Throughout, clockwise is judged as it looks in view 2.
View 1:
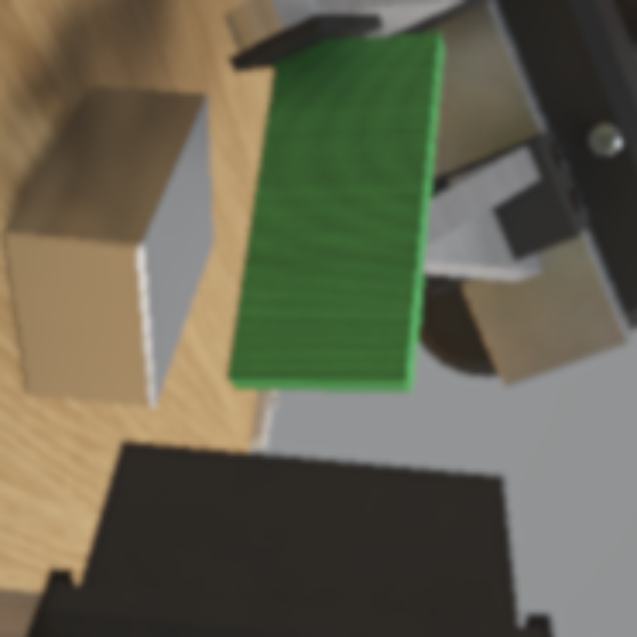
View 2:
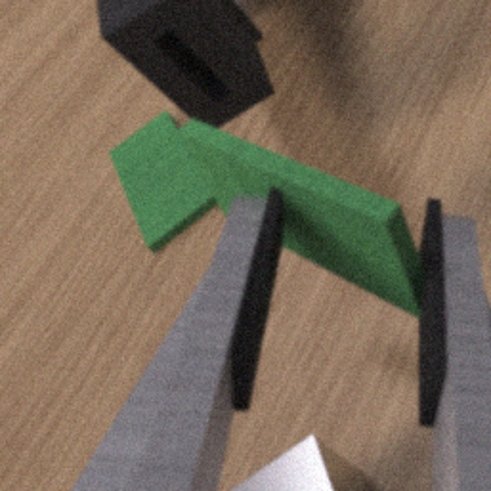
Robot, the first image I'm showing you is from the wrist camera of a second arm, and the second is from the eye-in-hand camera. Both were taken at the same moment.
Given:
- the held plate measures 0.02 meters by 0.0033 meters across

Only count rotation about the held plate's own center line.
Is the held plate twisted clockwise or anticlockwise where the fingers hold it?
Anticlockwise
